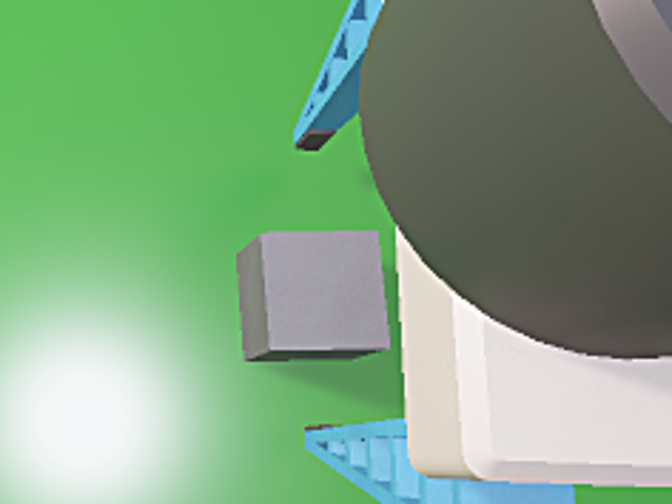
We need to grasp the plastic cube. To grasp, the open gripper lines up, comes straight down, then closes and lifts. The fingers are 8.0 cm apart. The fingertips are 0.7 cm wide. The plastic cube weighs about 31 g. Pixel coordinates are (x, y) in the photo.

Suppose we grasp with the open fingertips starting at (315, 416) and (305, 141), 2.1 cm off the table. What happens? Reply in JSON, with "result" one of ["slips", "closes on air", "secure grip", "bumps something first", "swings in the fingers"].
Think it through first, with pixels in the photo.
Way in: clear.
The fingers overlap it by 1.2 cm from their tips.
Width at the pads: 3.2 cm
Once gripped, the pads press on it head-on.
Weight: about 31 g
Center of mass: (308, 298), 0.1 cm horizontally from the middle of where it's gripped
The pads can hold that.
Answer: {"result": "secure grip"}
